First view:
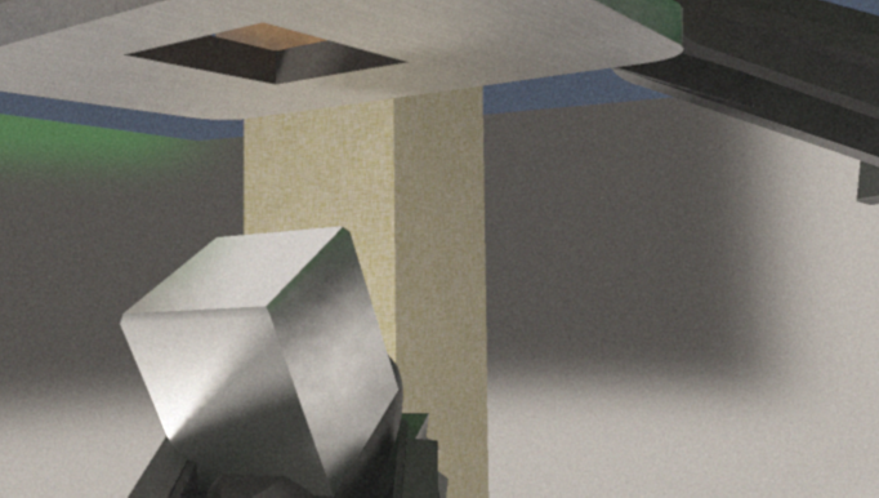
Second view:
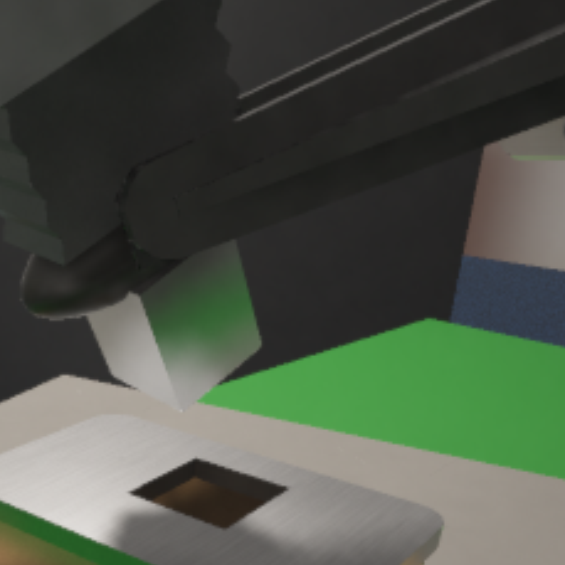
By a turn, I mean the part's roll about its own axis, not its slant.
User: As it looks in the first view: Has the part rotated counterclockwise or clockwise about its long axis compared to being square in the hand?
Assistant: clockwise
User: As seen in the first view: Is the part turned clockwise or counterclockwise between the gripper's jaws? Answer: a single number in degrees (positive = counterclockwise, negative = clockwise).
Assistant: -19
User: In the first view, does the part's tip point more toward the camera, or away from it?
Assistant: toward
